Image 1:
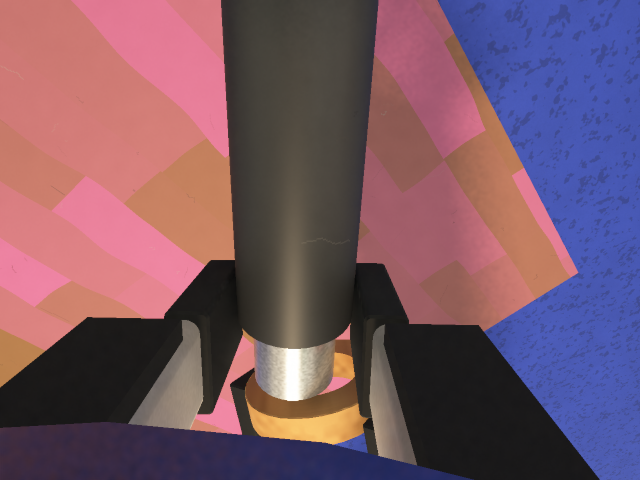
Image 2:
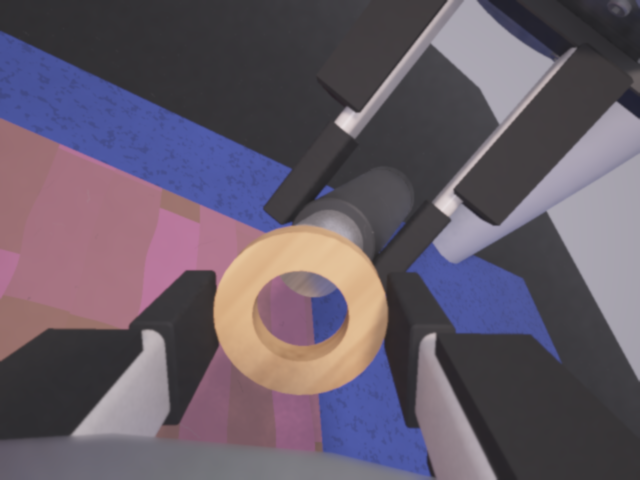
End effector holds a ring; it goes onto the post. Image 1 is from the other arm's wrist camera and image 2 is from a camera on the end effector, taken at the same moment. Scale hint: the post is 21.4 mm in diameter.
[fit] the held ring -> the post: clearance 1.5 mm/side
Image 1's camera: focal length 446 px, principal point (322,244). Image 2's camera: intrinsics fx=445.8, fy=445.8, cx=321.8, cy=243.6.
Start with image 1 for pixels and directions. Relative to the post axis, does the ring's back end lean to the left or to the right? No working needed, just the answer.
right
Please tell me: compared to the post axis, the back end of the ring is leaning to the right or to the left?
right
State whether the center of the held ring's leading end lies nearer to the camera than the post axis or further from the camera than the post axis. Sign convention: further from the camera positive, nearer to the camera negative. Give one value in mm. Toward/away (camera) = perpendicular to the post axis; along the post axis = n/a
+7
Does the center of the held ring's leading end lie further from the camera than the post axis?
yes
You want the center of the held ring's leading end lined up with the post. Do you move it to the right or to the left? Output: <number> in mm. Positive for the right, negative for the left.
-7
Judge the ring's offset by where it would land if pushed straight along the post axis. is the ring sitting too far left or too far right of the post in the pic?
too far right
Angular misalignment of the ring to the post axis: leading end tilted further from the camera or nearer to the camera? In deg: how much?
further, 14°
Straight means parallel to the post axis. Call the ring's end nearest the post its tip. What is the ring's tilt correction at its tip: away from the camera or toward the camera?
The tip needs 14° toward the camera.
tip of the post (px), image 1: (294,370)
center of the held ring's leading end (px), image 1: (317,372)
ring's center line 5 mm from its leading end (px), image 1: (320,387)
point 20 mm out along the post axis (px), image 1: (293,422)
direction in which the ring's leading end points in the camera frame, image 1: [-0.18, -0.96, -0.21]
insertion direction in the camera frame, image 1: [0.04, -0.89, -0.45]
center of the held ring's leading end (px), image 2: (302,304)
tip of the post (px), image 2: (309,261)
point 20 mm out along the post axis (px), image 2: (279,287)
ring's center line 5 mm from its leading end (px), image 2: (301,311)
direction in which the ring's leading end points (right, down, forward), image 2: [0.01, -0.23, 0.97]
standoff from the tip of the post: 7 mm
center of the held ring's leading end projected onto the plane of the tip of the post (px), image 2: (311,294)
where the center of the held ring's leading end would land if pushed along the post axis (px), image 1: (318,353)
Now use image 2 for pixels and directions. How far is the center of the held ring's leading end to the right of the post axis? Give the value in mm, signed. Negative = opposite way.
+1
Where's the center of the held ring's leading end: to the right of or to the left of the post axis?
right
